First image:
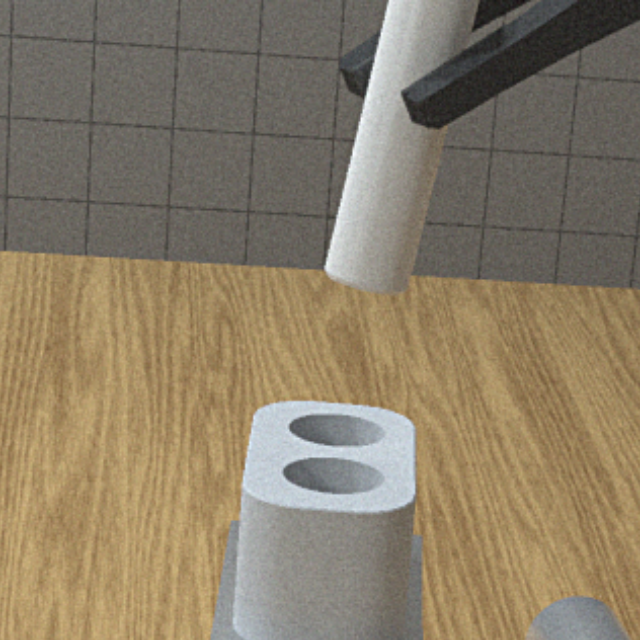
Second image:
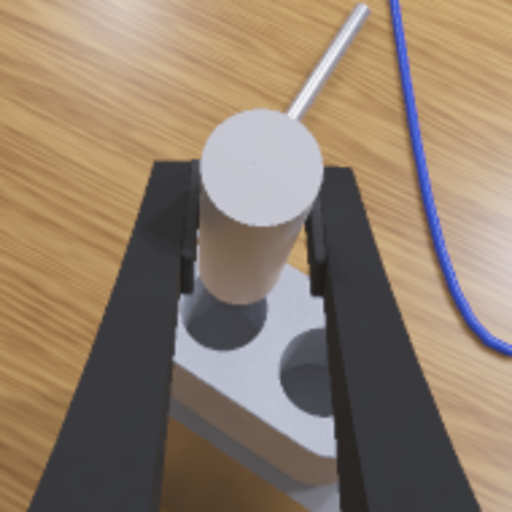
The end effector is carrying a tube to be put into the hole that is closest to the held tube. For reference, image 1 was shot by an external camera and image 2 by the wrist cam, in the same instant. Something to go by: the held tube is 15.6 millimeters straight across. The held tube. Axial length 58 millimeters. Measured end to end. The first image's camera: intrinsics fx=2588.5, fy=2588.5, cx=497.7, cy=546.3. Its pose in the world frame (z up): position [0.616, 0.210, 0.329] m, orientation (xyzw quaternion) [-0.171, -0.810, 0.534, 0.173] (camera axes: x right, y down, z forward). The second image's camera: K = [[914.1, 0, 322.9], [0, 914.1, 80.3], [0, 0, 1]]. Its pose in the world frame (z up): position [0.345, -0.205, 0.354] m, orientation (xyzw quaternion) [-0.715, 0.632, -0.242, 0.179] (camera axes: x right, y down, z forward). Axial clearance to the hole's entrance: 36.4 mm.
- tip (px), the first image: (365, 284)
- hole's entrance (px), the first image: (333, 475)
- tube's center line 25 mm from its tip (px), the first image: (397, 151)
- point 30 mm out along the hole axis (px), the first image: (345, 322)
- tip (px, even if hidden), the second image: (240, 263)
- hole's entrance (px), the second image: (224, 308)
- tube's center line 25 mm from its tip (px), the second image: (247, 229)
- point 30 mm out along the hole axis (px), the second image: (229, 253)
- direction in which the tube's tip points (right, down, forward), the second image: [-0.13, 0.39, 0.91]
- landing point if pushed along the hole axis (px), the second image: (232, 329)
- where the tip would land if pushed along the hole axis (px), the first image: (349, 469)
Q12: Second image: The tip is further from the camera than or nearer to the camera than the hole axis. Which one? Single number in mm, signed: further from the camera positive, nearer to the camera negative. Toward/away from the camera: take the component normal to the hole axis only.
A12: -4.6
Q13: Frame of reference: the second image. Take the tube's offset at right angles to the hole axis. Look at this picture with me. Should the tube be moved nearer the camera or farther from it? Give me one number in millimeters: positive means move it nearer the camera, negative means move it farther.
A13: -4.6 mm
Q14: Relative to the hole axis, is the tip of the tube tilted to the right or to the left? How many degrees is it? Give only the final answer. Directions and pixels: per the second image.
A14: 1 degree left
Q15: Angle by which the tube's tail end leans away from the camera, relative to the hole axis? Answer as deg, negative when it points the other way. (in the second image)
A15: -11
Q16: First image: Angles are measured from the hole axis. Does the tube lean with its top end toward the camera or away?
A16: away
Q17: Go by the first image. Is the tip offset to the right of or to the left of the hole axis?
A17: right
